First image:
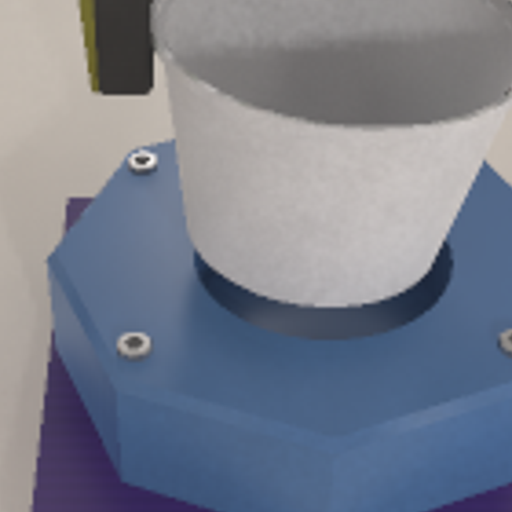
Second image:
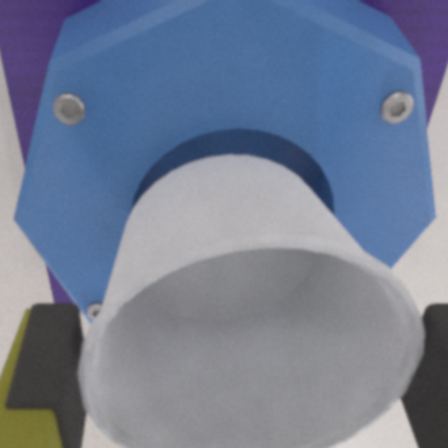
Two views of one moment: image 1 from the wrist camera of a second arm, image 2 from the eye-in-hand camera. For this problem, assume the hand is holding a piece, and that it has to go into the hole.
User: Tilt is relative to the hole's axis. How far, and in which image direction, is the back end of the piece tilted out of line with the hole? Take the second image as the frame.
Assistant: 4° to the right

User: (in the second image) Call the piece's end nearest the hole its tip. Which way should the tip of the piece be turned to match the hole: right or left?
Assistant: Right
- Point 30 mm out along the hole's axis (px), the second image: x=240, y=312
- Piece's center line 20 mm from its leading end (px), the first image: x=326, y=132
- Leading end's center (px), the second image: x=222, y=248
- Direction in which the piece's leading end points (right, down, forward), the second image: [-0.07, -0.74, 0.67]
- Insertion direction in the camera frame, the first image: [0.03, 0.73, 0.68]
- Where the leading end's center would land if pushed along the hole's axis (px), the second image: x=221, y=229
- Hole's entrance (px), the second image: x=231, y=226
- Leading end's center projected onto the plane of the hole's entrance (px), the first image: x=309, y=256
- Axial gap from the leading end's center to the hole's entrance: 7.5 mm
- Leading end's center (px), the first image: x=312, y=224
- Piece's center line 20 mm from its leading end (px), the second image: x=234, y=306
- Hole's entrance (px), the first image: x=321, y=253

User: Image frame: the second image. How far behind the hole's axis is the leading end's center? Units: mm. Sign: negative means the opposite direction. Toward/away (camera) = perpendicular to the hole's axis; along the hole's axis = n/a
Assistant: 0.5

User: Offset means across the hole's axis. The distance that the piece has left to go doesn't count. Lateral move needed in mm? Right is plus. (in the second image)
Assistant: 2.4 mm

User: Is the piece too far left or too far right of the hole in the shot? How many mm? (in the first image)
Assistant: Left, 2.2 mm

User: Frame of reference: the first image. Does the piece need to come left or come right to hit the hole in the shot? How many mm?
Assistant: Right, 2.2 mm

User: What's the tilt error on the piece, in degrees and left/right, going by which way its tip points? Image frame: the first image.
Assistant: 4° left
